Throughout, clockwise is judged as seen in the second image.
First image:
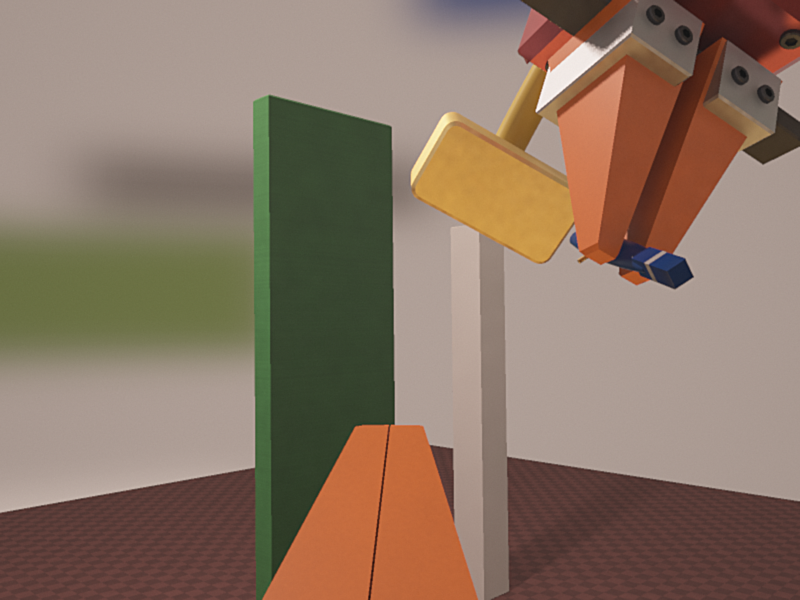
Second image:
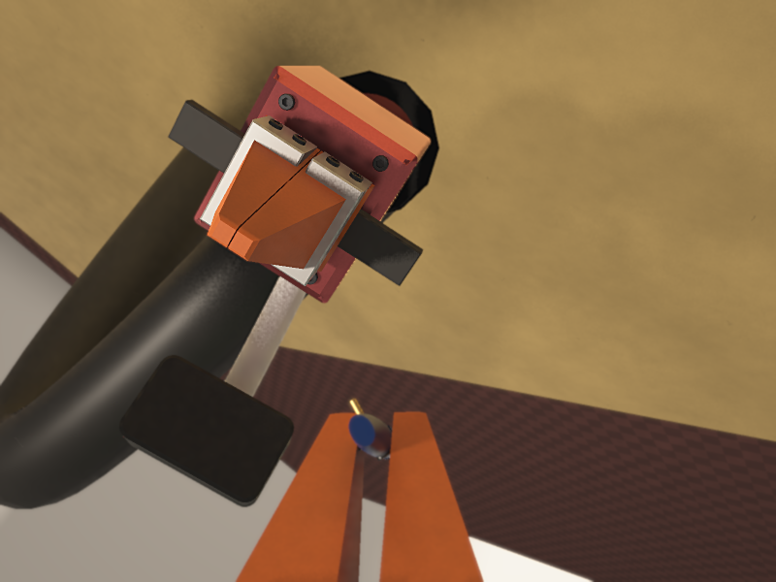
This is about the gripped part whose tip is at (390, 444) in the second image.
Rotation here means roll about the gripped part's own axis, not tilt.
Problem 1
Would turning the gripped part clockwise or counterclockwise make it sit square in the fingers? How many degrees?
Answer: 30° clockwise
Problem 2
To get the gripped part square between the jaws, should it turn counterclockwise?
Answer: No
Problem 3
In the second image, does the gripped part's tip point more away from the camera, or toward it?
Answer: Away
